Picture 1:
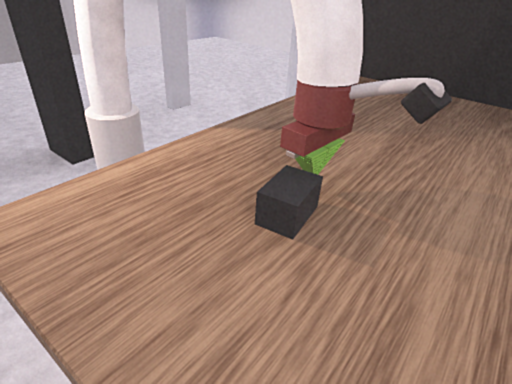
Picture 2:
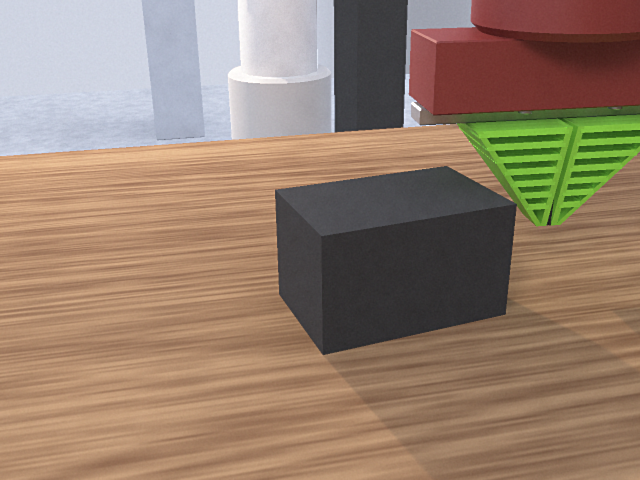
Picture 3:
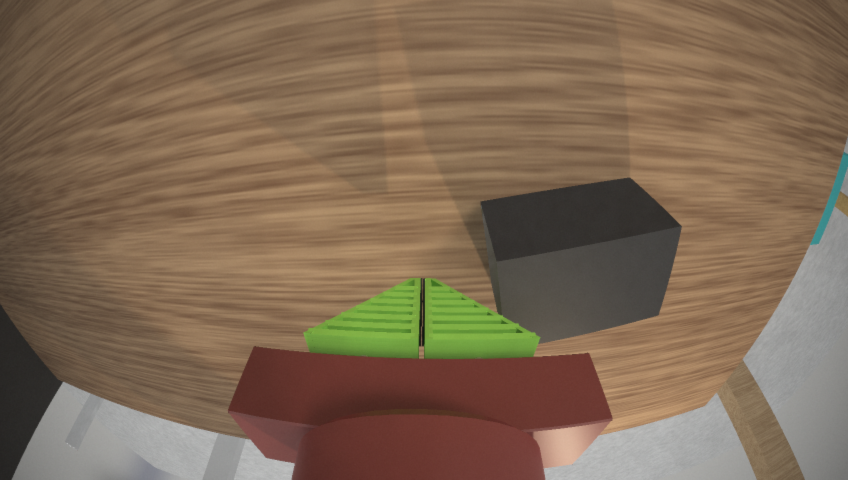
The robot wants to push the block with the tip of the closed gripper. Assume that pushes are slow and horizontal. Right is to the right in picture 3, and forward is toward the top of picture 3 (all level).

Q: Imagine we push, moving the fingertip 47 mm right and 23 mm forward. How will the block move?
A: It slides, and turns clockwise by about 15° (seen from above).

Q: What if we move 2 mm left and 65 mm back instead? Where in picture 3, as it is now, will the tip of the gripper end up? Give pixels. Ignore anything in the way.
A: (419, 377)
